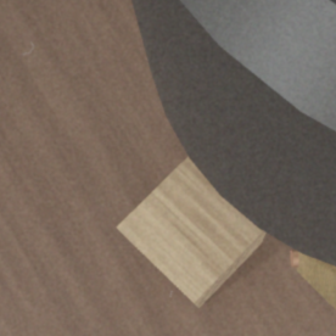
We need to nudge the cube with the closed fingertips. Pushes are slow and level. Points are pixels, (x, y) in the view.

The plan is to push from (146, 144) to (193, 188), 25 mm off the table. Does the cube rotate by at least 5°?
Yes.
